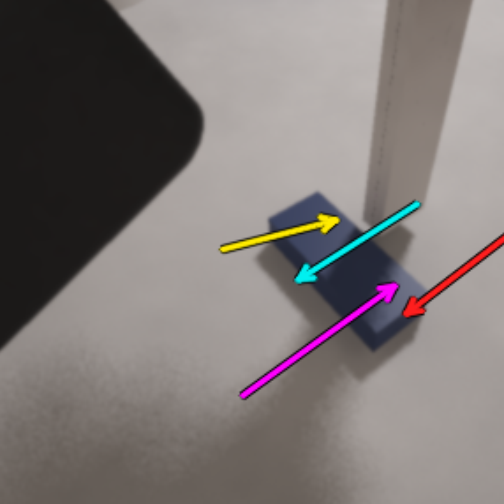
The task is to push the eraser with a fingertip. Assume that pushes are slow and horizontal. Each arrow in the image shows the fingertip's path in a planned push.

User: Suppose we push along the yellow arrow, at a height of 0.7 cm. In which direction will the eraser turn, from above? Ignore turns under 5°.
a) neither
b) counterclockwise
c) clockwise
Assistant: c

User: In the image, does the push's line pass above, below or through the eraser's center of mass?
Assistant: Above it

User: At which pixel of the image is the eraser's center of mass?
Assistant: [342, 264]

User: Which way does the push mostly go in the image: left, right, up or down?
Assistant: right
